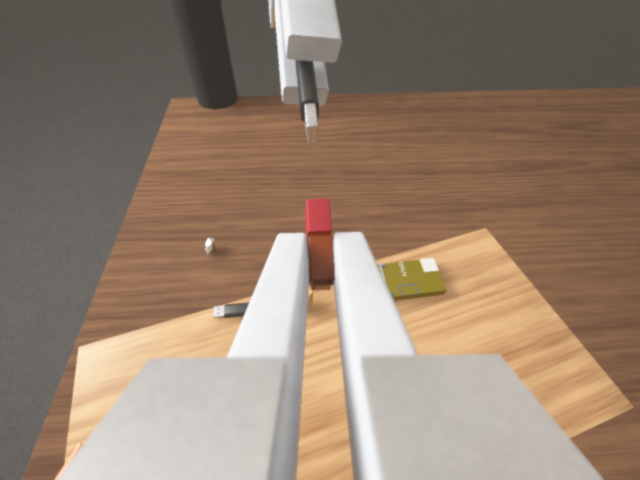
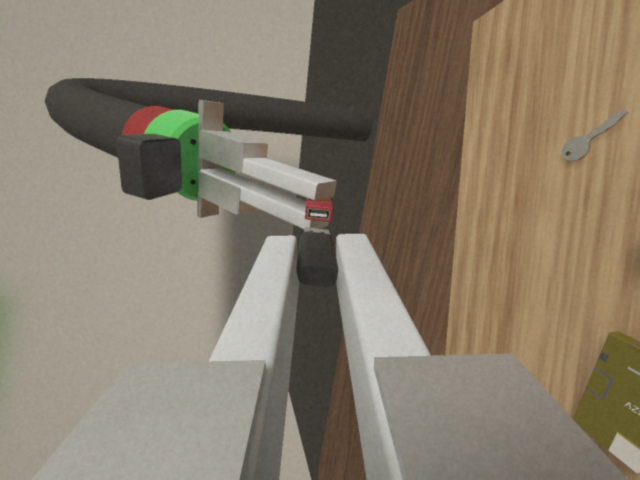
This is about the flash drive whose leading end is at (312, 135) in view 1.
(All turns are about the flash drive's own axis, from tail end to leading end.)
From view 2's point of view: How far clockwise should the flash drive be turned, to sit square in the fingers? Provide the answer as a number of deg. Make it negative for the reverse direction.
-9.1
